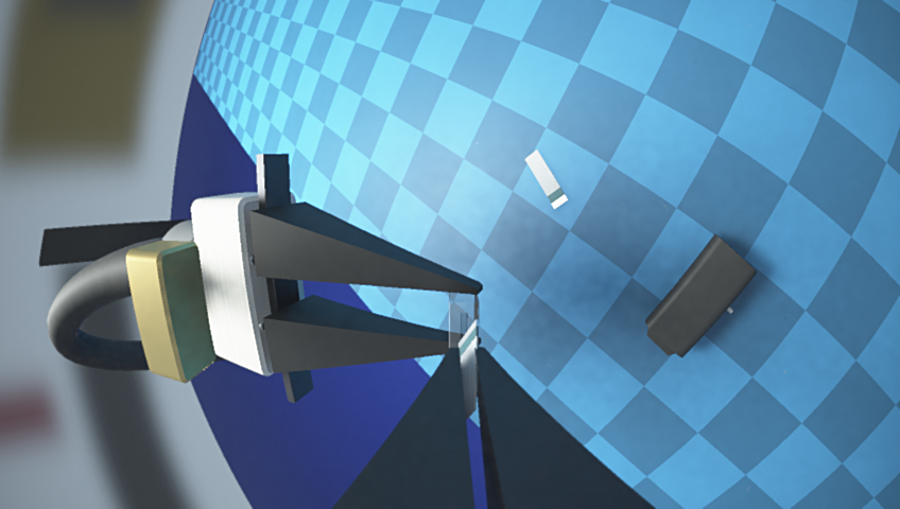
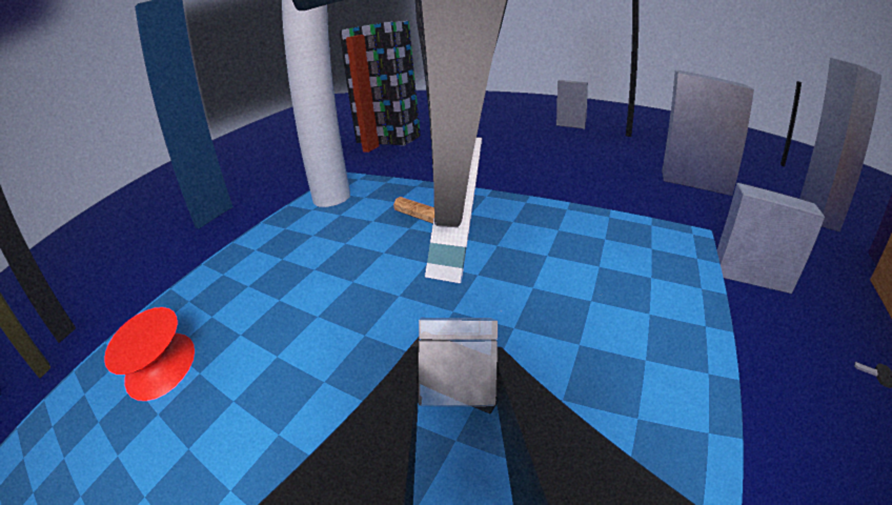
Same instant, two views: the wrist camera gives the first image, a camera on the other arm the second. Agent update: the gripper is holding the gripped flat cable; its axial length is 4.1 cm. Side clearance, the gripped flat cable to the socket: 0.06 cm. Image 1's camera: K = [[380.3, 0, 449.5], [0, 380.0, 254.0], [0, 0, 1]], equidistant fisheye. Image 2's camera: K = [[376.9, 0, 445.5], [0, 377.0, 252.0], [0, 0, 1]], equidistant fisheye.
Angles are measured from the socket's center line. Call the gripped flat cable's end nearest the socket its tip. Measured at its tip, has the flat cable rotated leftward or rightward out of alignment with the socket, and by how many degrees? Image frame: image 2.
Leftward, 7.8°

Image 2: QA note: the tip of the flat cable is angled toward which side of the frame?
Left

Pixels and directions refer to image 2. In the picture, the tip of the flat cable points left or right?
left

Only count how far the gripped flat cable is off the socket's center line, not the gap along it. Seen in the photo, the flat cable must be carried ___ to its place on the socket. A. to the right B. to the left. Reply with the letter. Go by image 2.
A

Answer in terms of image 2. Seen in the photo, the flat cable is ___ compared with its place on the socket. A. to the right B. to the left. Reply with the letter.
B

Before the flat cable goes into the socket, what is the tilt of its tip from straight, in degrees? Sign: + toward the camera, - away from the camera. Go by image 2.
-4.7°

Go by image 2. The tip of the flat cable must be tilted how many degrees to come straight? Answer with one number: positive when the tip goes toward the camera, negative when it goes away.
+4.7°

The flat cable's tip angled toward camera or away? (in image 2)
away

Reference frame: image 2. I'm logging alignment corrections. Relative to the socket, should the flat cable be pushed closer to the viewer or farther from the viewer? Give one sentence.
It should be pushed closer to the viewer.
